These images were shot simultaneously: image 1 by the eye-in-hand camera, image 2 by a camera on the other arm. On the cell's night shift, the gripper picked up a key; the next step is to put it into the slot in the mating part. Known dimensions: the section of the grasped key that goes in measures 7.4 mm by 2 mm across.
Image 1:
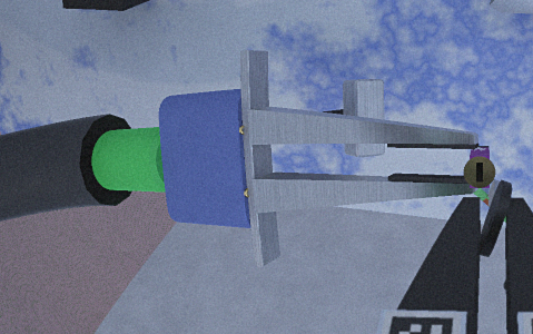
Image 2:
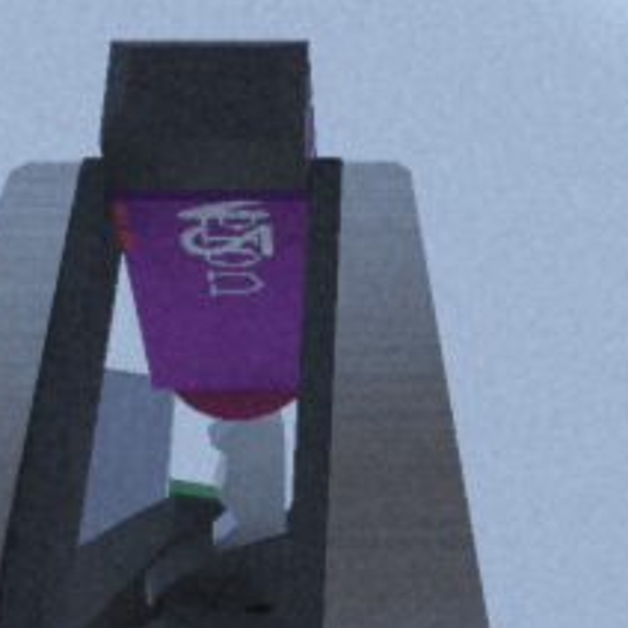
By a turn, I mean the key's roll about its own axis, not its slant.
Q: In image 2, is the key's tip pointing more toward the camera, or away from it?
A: toward

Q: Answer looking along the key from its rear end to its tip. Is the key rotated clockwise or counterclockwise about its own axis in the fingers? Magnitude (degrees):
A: 19° clockwise

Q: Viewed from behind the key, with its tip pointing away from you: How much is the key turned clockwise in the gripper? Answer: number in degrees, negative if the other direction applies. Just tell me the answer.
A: 19

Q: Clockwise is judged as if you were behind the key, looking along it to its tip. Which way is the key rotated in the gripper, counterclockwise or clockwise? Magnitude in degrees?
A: 19° clockwise
